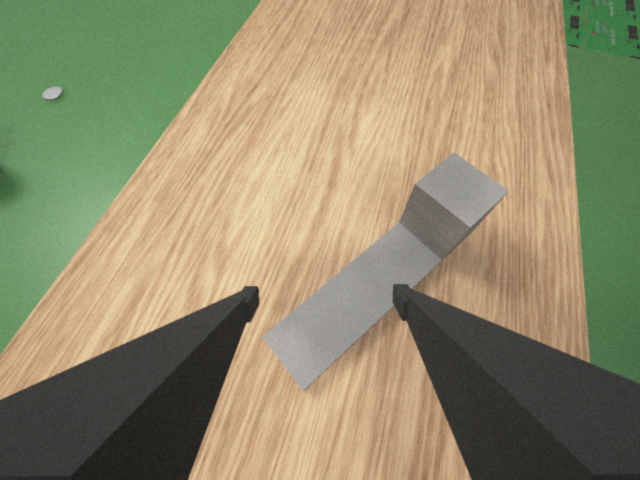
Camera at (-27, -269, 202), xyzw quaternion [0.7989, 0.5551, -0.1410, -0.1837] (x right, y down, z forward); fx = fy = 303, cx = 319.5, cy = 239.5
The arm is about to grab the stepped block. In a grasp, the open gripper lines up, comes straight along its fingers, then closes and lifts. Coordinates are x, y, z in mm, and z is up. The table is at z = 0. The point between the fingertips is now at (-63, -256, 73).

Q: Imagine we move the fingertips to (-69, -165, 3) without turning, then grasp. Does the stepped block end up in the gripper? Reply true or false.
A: false

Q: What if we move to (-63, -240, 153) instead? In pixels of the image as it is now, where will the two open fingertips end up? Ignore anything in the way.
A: (253, 159) and (535, 153)

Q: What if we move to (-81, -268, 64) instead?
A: (229, 275) and (349, 274)

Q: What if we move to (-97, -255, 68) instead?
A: (246, 236) and (361, 234)

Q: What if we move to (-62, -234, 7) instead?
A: (313, 315) and (404, 314)

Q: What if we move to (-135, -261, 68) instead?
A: (219, 181) and (324, 179)

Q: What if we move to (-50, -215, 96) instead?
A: (361, 272) and (519, 270)

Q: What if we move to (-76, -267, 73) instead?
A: (228, 278) and (358, 276)
